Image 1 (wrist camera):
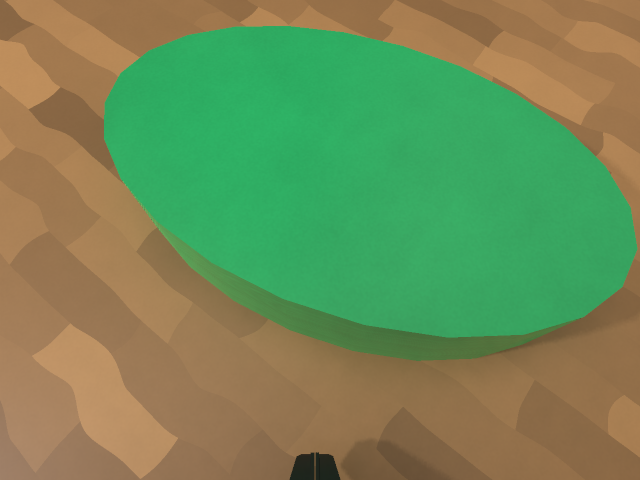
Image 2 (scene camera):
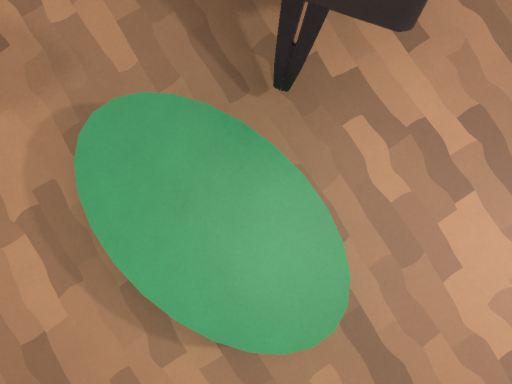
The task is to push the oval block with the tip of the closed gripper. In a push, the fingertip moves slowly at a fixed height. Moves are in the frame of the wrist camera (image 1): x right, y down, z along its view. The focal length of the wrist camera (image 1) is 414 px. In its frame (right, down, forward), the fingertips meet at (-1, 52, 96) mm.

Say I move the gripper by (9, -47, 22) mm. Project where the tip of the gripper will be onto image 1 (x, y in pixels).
(346, 257)

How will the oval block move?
It slides along with almost no turn.
